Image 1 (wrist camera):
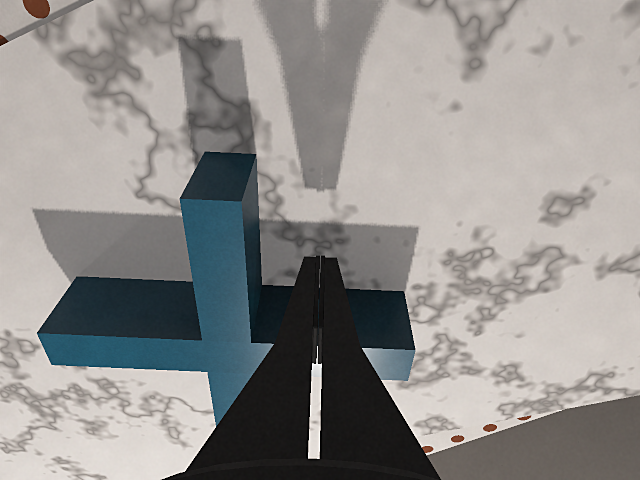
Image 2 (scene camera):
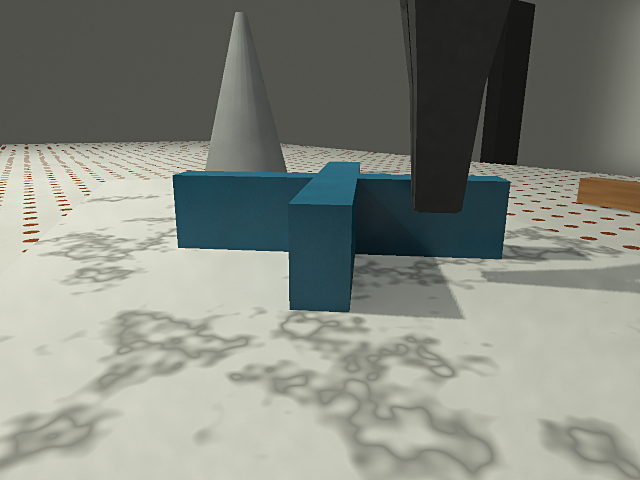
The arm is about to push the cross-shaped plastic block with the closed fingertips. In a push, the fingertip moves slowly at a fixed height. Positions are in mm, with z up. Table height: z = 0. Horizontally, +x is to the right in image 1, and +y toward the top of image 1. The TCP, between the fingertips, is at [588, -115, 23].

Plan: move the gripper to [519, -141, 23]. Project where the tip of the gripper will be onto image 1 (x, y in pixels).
[127, 324]

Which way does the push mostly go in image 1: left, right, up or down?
left

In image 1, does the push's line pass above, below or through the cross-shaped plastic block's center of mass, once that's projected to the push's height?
Above it

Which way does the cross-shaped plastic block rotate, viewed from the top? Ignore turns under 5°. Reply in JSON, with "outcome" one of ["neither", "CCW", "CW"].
{"outcome": "CCW"}
